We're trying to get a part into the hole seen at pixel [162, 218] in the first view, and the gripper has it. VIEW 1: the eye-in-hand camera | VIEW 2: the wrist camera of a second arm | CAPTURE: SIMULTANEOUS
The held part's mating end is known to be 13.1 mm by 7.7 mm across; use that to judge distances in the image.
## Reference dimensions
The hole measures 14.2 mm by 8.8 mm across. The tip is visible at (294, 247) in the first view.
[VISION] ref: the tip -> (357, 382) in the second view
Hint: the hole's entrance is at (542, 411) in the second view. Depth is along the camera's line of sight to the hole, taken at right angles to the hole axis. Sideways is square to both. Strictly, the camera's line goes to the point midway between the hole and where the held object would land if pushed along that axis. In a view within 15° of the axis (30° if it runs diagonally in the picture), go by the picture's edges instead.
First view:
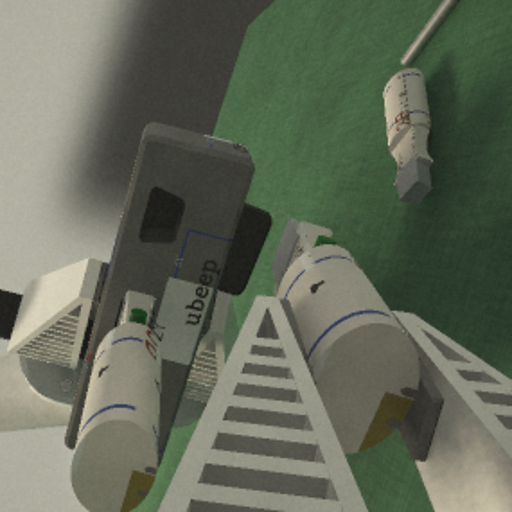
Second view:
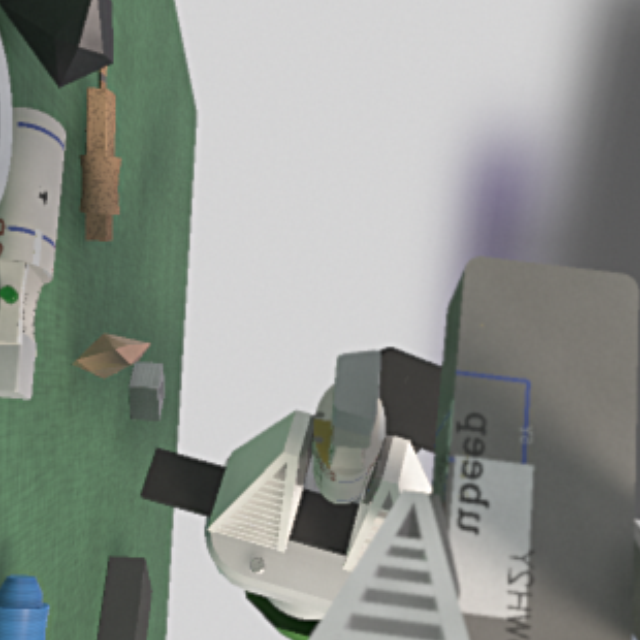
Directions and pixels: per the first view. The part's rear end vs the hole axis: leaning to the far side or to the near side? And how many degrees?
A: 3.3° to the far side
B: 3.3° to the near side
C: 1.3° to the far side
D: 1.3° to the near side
B

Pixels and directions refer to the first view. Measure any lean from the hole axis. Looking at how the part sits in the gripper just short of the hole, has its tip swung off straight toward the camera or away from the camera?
Its tip has swung 3.3° away from the camera.
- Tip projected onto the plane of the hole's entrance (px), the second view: (358, 377)
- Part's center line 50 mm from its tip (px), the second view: (345, 446)

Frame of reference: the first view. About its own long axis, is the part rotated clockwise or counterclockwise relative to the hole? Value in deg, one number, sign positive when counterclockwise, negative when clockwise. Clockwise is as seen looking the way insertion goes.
-2.2

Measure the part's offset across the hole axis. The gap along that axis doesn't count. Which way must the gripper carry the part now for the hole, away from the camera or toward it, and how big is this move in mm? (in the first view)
Toward the camera, 12 mm.

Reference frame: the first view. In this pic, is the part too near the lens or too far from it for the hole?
Too far
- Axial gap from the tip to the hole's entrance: 3 mm

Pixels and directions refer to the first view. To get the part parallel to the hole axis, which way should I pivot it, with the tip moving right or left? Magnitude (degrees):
0.0°
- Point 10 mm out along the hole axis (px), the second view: (525, 428)
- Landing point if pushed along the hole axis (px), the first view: (293, 243)
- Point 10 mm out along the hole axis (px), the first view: (161, 232)
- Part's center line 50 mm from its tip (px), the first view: (336, 336)

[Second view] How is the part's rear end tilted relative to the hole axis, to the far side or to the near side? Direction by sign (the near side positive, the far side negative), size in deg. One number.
-3.3

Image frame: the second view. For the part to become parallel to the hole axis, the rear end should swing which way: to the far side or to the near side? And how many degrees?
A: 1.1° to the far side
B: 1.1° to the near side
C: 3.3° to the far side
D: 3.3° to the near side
D
